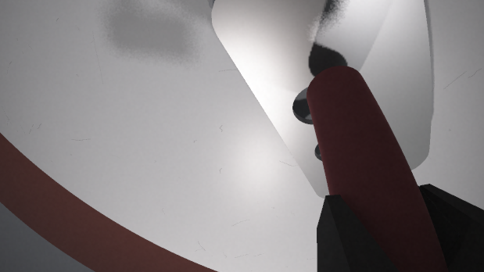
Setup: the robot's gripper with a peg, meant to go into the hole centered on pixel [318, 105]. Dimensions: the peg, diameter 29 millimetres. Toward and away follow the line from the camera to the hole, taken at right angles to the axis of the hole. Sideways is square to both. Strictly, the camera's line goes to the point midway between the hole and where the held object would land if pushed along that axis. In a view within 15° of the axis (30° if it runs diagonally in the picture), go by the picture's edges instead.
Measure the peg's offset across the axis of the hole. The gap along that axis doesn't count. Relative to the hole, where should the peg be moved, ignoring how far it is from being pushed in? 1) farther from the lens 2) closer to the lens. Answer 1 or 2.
1
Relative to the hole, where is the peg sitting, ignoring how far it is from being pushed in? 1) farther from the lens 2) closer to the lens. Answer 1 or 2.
2
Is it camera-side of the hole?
Yes.
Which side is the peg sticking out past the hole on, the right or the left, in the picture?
right
